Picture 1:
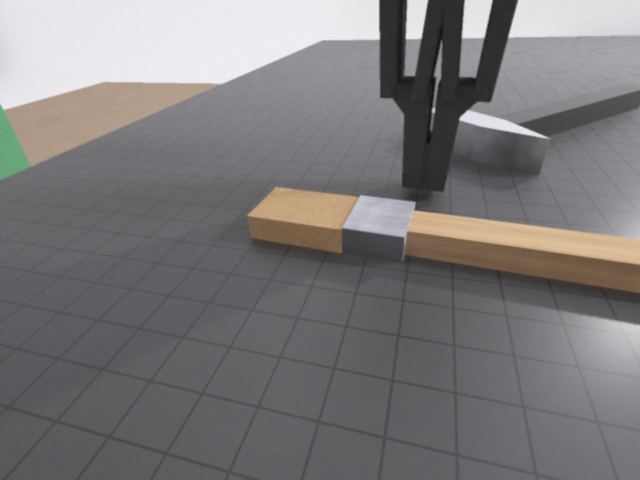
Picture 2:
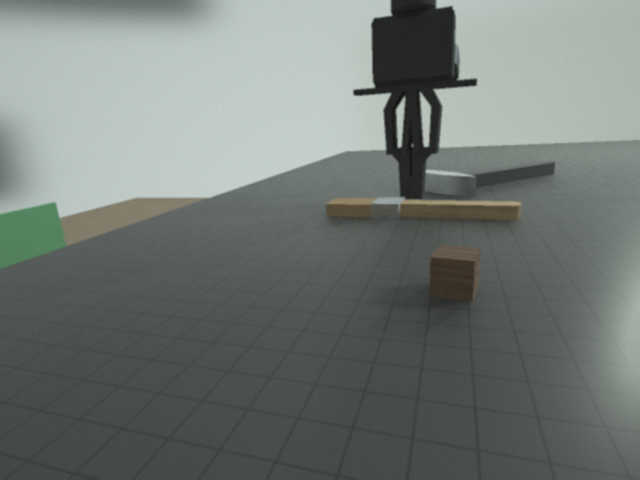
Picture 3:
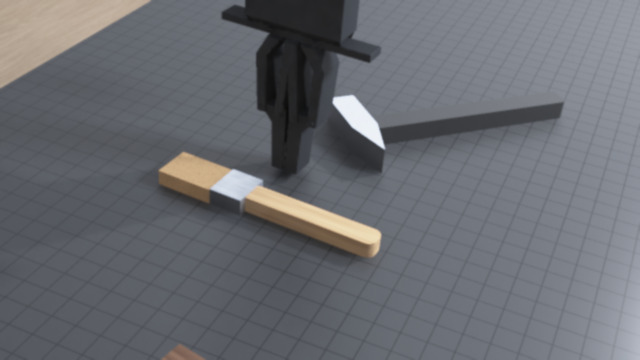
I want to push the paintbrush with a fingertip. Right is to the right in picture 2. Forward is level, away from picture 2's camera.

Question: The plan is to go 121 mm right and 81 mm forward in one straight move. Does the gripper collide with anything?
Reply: Yes
